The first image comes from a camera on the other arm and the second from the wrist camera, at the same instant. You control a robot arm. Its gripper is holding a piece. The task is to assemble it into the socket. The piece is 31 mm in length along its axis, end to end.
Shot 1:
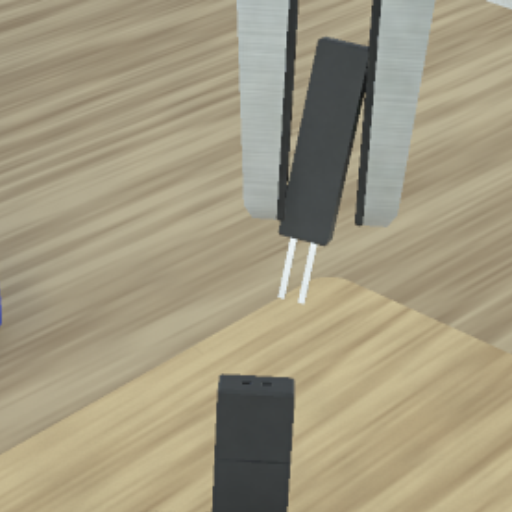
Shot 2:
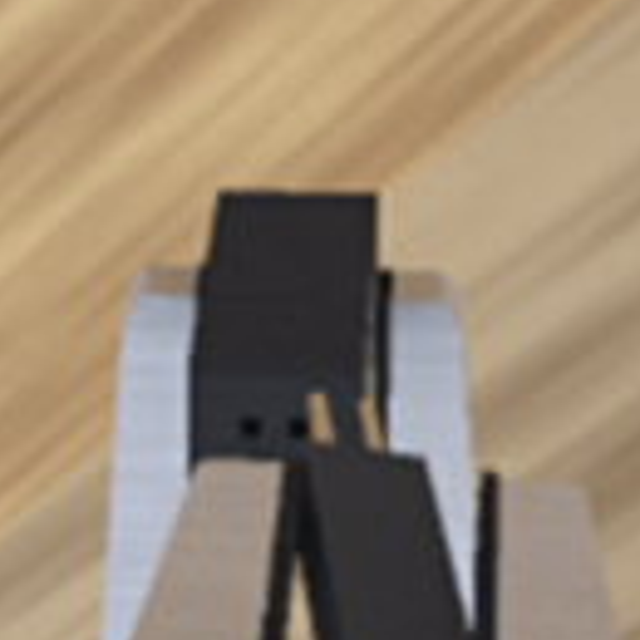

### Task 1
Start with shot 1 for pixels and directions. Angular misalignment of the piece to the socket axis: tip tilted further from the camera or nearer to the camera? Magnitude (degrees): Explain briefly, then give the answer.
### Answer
If it were straight, the piece would be seen about 76° from end-on
It's seen about 75° from end-on
Its back end leans 76 - 75 = 1° nearer to the camera, so its tip points further from the camera
Answer: Further, 1 deg

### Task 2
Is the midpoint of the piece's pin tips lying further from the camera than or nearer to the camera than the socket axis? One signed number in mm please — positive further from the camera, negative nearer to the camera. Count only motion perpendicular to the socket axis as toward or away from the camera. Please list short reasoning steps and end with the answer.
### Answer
Shot 1: tip at (291, 300), socket at (256, 383)
Shot 2: tip at (339, 404), socket at (275, 429)
Let g be the gap along the axis, d the offset away from shot 1's camera, and s the offset to the right in shot 1
s ≈ 3.6 mm
In shot 1 it looks 10.3 mm out along the axis: 0.95 g + 0.3 d = 10.3
In shot 2 it looks -1.6 mm out along the axis: 0.45 g - 0.89 d - 0.09 s = -1.6
Solving: g = 9.0 mm, d = 6.0 mm
Answer: 6.0

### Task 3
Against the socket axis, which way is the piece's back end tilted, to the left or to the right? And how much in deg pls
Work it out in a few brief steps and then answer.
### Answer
Tip at (291, 300)
30 mm back along its center line: (345, 47)
If it were straight, that would be at (308, 42)
The difference has a component of 37.7 px to the right
At about 8.76 px/mm, that's 37.7 / 8.76 = 4.3 mm
Its back end leans asin(4.3 / 30) = 8° that way, so its tip points to the left
Answer: Right, 8 deg

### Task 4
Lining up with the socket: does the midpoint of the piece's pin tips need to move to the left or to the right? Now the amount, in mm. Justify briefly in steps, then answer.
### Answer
Tip at (291, 300), socket at (256, 383)
Gap along the axis ≈ 8.9 mm
Pushed straight in, it lands at (287, 370)
Its miss has a component of 29.5 px to the right
Scale that way ≈ 8.12 px/mm
Offset = 29.5 / 8.12 = 3.6 mm
Answer: Left, 3.6 mm

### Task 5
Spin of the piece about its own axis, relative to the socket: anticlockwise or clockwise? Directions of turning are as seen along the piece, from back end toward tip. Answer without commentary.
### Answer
Clockwise

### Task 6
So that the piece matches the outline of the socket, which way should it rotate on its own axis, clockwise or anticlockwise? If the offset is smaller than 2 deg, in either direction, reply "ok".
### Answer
Anticlockwise
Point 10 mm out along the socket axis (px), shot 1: (261, 302)
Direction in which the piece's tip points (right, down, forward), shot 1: [-0.20, 0.89, 0.41]
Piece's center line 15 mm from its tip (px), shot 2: (372, 550)
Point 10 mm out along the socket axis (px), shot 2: (263, 518)
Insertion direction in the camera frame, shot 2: [0.05, -0.46, 0.89]
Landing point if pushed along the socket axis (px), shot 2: (346, 327)
